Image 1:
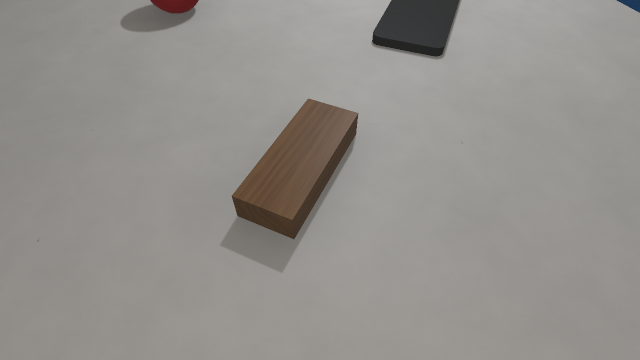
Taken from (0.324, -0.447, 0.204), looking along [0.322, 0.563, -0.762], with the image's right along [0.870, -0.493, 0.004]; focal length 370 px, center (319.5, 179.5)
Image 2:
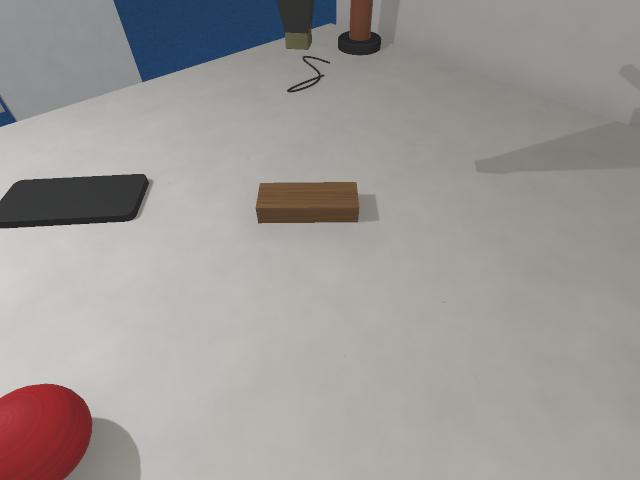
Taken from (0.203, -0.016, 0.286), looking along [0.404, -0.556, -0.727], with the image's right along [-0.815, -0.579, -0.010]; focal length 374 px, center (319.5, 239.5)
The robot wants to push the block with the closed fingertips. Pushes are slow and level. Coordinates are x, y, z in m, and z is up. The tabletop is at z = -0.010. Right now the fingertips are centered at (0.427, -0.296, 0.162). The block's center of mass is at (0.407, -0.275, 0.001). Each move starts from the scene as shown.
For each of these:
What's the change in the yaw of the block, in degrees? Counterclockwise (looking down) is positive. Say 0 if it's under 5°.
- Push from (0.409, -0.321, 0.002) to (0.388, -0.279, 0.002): -32
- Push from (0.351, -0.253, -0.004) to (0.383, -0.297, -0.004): 31
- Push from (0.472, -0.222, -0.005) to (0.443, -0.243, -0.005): 0
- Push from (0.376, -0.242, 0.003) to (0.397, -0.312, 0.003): 44
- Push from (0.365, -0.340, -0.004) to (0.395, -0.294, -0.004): 0
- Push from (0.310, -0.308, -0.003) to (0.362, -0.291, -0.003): 0
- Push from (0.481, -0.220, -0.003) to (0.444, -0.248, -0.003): 0
